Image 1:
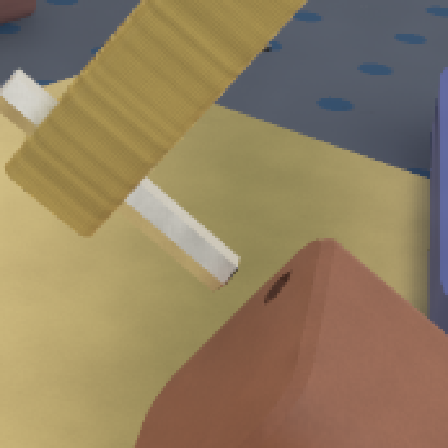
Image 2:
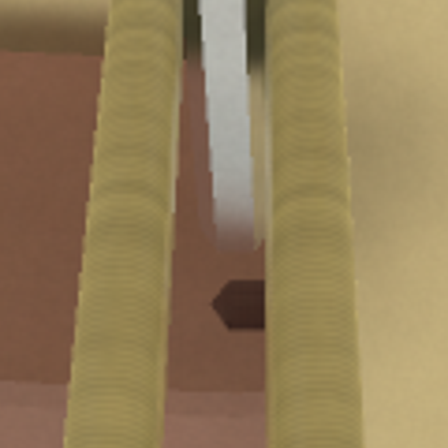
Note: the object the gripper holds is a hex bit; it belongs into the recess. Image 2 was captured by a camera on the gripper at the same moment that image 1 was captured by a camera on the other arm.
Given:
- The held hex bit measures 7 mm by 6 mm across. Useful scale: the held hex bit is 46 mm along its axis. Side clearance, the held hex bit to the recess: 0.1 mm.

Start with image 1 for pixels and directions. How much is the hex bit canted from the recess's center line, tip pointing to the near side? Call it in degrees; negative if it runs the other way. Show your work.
If it were straight, the hex bit would be seen about 79° from end-on
It's seen about 75° from end-on
Its tail end leans 79 - 75 = 4° to the near side, so its tip points to the far side
Answer: -4
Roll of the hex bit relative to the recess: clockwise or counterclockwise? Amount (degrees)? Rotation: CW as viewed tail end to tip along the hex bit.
1° counterclockwise
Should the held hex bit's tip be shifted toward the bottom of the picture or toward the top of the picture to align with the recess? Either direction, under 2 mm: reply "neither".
up
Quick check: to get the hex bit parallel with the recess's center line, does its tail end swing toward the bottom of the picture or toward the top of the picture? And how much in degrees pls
1° down
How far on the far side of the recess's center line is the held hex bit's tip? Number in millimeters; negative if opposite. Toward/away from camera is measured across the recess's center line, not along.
0.3
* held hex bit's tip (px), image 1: x=227, y=275
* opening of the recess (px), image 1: x=277, y=287
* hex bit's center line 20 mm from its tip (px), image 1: x=133, y=195
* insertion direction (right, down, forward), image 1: [0.75, 0.63, 0.21]
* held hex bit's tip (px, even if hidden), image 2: x=236, y=228
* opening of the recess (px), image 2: x=247, y=304
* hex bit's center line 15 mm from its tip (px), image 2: x=230, y=124
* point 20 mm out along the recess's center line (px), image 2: x=253, y=166
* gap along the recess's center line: 7.5 mm
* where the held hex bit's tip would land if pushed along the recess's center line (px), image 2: x=235, y=277
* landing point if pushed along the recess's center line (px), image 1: x=262, y=304
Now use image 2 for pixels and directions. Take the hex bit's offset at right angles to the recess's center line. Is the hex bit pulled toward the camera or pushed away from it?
pushed
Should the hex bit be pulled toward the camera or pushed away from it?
pulled
